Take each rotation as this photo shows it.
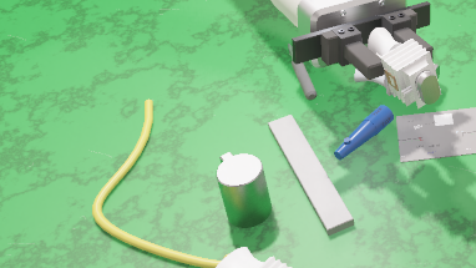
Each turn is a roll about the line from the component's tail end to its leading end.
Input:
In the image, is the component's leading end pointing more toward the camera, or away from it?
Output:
Toward
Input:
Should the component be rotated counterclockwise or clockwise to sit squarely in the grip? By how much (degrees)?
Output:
Clockwise, 15.7 deg
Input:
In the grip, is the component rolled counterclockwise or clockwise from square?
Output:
Counterclockwise
